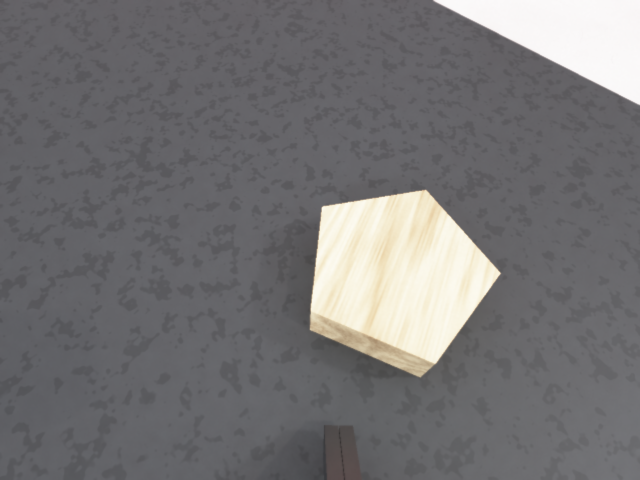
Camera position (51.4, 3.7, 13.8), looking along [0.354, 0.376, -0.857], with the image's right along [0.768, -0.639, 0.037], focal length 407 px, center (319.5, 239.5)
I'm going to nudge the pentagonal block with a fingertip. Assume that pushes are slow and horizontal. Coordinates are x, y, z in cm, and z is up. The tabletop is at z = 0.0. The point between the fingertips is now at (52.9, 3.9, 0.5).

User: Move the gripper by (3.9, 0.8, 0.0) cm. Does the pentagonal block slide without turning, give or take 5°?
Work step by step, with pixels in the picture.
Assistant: The push goes from (337, 439) to (409, 337).
In the picture, it goes mostly up.
The center of mass is at (393, 274). Projected to the push's height, it's at (391, 279).
The push's line passes right of the center of mass.
Pushing up, right of the center of mass, turns it counterclockwise.
Answer: No

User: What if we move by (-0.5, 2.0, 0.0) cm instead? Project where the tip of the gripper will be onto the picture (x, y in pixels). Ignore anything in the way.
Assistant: (282, 394)
